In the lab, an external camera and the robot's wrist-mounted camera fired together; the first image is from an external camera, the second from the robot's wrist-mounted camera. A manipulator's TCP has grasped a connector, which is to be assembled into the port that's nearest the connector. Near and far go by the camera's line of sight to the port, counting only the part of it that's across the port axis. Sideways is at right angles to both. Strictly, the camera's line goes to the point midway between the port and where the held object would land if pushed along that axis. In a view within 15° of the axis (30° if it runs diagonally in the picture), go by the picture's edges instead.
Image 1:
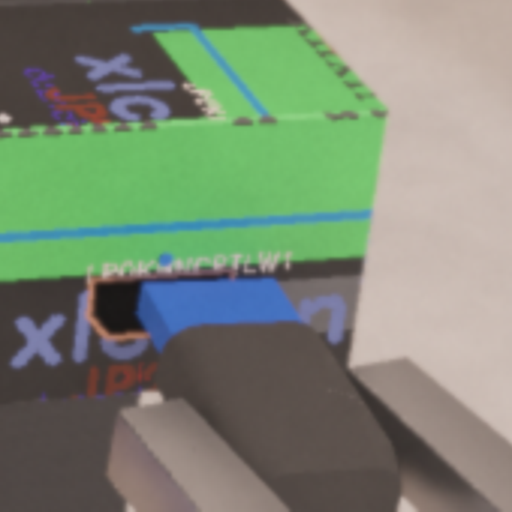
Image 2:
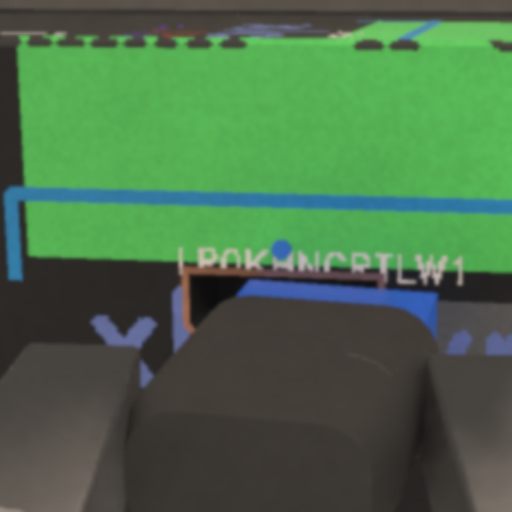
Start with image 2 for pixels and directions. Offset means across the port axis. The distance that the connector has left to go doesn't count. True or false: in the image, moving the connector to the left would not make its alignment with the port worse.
True
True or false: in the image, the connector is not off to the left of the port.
True
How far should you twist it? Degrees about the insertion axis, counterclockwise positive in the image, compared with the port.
+2
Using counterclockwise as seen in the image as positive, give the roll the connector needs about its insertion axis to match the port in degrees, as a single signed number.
2
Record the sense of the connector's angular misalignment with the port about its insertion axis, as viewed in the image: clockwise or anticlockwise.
clockwise
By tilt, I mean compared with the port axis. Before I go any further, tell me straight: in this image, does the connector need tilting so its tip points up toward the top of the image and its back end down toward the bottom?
No
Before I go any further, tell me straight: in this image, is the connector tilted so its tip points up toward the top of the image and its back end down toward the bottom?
Yes
